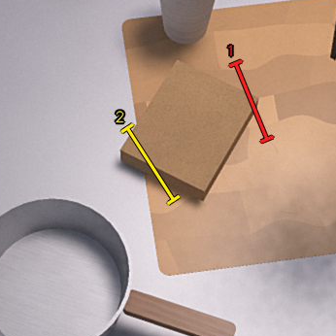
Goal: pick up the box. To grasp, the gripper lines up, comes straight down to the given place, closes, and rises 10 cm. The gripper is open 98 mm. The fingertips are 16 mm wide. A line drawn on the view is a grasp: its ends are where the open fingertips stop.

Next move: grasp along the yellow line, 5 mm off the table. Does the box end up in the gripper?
No
